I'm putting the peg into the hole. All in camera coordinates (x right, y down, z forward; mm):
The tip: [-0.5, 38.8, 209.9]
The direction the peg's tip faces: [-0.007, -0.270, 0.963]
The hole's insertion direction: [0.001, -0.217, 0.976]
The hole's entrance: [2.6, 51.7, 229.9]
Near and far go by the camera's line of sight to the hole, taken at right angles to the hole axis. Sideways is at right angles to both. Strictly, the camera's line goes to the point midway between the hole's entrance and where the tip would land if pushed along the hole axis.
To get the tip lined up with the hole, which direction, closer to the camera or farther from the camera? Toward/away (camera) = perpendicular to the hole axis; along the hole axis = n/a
Farther

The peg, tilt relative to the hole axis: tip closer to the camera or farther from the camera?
Closer

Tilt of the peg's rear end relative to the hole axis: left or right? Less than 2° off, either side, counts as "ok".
ok

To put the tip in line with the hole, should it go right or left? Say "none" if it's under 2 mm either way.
Right
